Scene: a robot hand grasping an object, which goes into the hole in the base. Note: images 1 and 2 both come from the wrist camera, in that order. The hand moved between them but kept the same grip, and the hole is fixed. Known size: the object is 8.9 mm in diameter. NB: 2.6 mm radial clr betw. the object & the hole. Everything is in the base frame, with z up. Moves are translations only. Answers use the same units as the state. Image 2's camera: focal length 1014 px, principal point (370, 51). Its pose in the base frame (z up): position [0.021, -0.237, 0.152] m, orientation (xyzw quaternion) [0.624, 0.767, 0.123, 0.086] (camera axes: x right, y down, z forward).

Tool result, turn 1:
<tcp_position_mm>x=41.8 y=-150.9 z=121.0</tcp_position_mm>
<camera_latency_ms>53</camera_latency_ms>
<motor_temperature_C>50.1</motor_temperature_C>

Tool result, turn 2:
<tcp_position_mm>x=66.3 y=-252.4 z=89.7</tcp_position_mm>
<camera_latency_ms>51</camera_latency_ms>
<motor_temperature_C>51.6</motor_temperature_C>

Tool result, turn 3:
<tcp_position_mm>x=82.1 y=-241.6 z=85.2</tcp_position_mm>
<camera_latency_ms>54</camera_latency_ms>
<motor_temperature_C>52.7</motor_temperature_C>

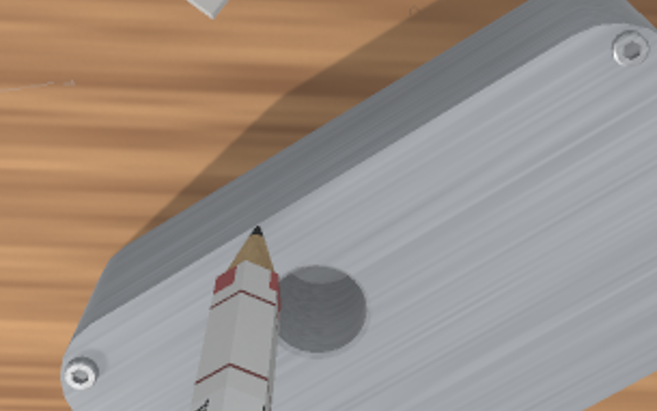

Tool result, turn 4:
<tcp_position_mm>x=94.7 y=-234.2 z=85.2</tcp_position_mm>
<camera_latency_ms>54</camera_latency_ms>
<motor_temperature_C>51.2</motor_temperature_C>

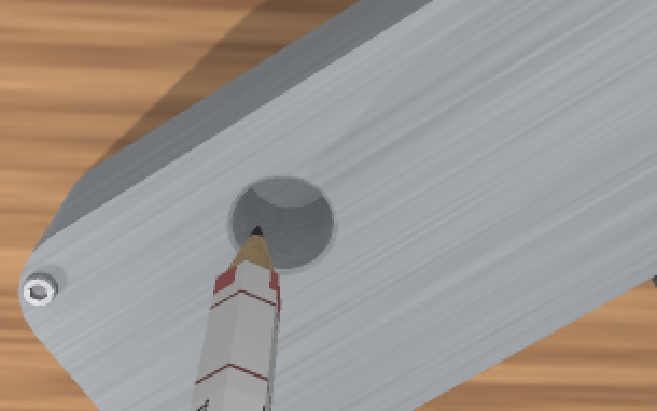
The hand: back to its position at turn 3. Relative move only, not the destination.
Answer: x=-12.6 y=-7.4 z=0.0
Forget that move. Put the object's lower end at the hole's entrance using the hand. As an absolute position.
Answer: x=93.7 y=-230.9 z=85.0
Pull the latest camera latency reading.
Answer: 54 ms
